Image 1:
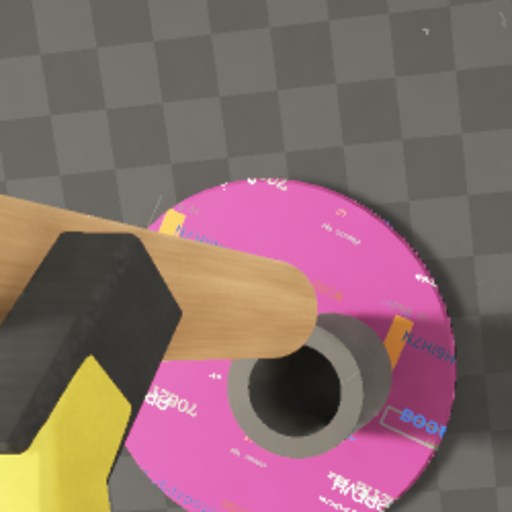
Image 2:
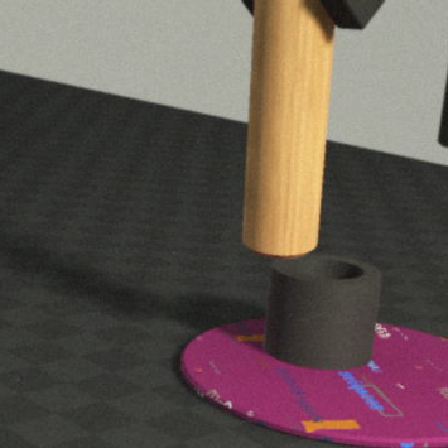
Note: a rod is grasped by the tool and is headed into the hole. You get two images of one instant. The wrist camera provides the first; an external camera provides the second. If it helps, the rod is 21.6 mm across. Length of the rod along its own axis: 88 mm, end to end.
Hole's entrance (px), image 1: (294,390)
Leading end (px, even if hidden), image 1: (276,309)
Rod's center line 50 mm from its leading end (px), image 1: (113,292)
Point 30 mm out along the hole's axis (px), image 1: (234,417)
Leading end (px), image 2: (279,247)
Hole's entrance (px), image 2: (326,268)
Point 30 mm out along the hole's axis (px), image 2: (337,170)
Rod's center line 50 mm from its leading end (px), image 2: (290,77)
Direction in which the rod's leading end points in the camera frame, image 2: [-0.01, 0.90, 0.44]
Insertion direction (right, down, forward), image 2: [-0.06, 0.95, 0.30]
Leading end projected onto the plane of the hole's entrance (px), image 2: (276,275)
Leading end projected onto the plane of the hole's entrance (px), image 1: (291,307)

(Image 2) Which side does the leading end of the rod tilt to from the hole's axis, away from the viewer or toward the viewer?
Away

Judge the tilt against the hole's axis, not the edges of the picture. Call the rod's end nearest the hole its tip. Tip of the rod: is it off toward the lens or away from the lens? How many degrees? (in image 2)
Away from the lens, 8°

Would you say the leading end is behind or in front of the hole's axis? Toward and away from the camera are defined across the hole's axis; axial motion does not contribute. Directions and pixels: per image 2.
In front

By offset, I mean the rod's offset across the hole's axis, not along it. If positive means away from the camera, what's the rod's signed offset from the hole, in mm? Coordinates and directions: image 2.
-13.8 mm
